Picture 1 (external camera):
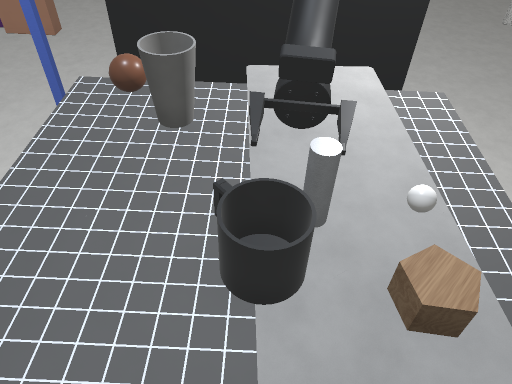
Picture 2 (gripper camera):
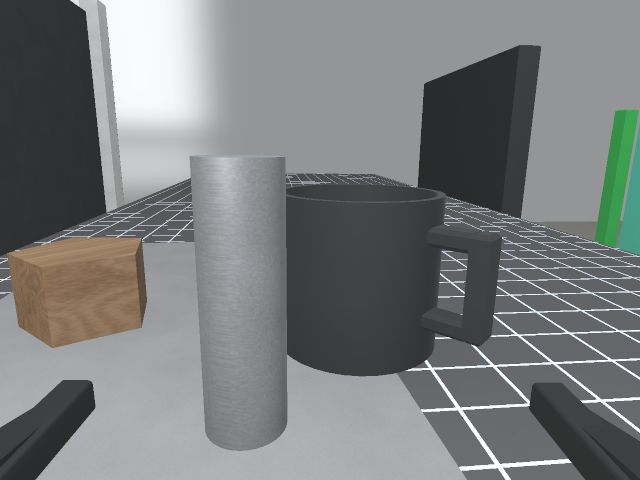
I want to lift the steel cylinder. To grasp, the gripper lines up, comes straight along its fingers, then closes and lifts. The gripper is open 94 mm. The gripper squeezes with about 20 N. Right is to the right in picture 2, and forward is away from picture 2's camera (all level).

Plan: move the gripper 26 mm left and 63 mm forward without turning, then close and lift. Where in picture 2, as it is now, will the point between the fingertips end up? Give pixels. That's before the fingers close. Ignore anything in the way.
(243, 293)

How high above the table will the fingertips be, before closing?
49 mm

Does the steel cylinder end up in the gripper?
Yes
